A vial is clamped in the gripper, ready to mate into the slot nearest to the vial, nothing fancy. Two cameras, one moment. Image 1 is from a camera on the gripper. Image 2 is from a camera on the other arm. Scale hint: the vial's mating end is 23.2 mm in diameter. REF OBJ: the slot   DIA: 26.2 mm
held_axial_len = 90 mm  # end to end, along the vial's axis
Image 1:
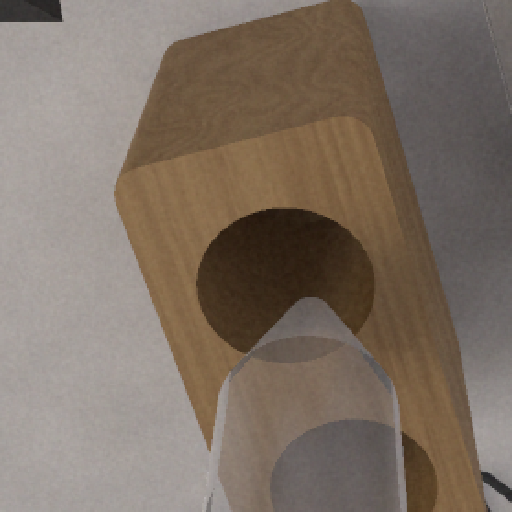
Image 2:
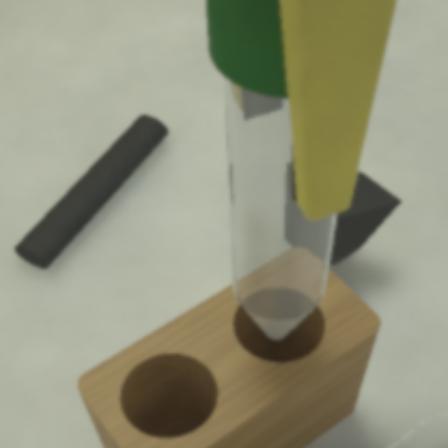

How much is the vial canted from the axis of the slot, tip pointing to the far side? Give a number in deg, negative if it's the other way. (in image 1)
-1
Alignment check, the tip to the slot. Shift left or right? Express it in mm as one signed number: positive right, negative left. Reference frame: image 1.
-3.8
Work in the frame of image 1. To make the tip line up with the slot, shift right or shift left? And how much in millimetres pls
Left, 3.8 mm
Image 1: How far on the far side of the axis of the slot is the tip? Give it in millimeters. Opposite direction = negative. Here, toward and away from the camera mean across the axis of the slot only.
2.4
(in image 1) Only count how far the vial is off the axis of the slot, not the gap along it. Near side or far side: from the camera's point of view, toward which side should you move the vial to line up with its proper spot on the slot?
Near side
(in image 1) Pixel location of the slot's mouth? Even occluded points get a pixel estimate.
[285, 287]
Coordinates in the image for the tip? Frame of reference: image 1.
[311, 314]
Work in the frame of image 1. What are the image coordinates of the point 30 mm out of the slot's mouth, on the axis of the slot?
[276, 428]
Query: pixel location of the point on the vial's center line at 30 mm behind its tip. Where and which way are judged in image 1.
[306, 465]
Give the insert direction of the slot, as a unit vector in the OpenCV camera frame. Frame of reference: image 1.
[0.00, -0.30, 0.95]
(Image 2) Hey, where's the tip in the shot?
[276, 330]
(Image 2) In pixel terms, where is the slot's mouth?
[279, 323]
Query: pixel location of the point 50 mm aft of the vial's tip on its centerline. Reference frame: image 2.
[283, 193]
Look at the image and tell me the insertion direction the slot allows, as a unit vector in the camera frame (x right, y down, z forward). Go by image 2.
[0.00, 0.49, 0.87]
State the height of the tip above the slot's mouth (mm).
2.8 mm
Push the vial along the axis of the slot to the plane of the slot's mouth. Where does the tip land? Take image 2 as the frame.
[275, 336]
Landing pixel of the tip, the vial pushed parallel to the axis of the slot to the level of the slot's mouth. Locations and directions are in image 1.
[311, 302]
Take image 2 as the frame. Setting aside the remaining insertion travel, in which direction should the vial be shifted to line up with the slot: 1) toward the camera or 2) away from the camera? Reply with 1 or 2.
2
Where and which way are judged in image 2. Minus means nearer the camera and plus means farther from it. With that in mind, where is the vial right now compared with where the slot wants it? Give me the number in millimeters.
-4.5 mm
